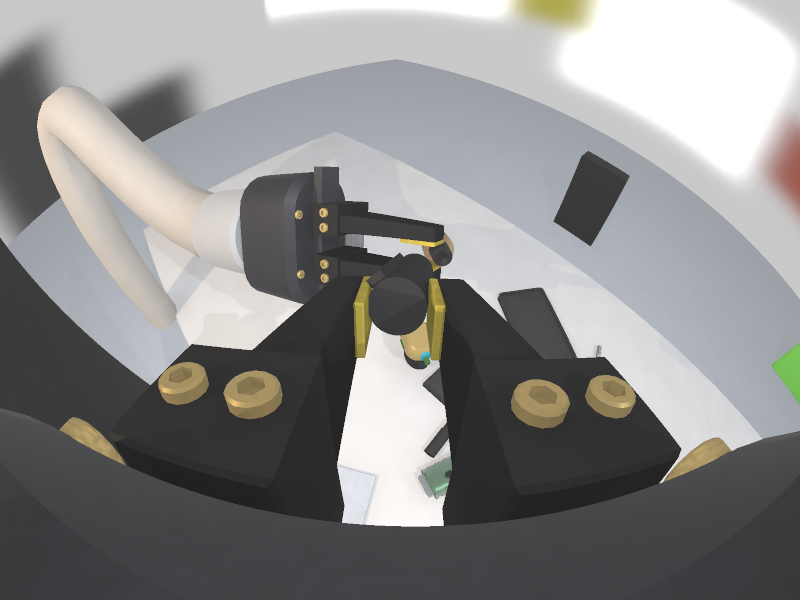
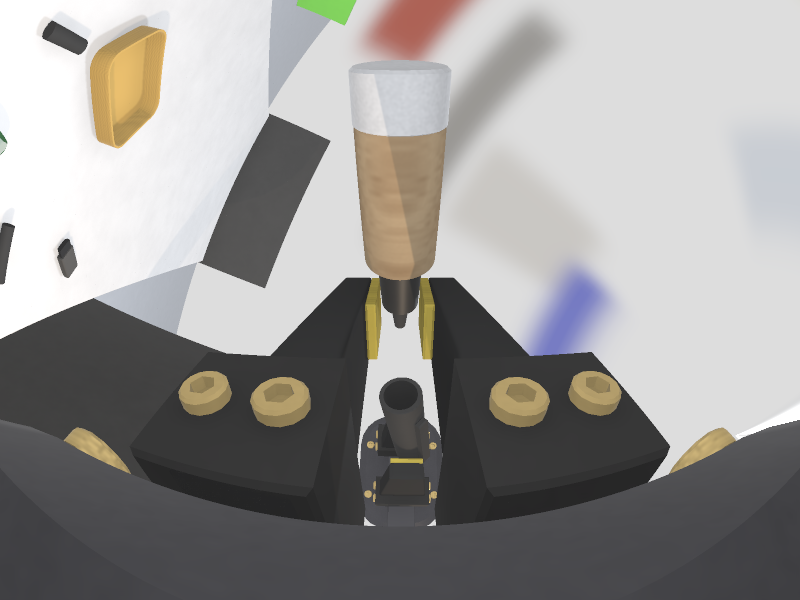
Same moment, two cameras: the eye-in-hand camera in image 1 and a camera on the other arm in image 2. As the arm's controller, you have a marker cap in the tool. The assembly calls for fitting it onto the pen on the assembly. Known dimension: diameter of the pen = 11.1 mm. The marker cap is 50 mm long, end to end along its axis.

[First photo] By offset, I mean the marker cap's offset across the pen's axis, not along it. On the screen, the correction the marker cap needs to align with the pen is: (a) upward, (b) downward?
(b) downward

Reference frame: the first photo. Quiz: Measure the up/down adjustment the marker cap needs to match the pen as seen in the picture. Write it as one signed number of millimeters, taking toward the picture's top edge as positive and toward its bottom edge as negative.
-0.8 mm

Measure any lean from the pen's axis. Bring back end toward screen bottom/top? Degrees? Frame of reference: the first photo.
Toward screen bottom, 6°

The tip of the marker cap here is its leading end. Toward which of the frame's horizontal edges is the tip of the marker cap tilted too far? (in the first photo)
Toward the bottom edge

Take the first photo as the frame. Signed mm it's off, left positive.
14.7 mm

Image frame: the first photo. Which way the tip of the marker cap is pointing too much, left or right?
It points too much to the right.

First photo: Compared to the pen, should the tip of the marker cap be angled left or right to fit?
Left.

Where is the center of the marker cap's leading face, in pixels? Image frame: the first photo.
x=414, y=271

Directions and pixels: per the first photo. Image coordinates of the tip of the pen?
x=445, y=261

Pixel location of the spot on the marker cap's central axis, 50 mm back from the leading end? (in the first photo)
x=397, y=306

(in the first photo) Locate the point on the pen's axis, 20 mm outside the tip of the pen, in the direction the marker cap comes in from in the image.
x=451, y=274

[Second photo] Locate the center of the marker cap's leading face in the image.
x=400, y=394

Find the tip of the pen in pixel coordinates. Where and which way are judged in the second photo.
x=400, y=324

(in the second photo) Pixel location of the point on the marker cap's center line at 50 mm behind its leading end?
x=411, y=448

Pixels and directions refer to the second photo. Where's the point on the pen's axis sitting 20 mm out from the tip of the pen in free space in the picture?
x=400, y=357

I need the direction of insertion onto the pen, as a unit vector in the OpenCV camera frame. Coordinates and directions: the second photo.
[0.00, -0.65, -0.76]

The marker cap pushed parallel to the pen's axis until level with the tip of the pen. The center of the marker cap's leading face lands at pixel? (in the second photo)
x=400, y=366

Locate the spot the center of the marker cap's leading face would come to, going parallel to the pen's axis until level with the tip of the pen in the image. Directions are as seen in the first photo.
x=413, y=259

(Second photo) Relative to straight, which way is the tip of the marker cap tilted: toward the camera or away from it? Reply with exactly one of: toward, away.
away
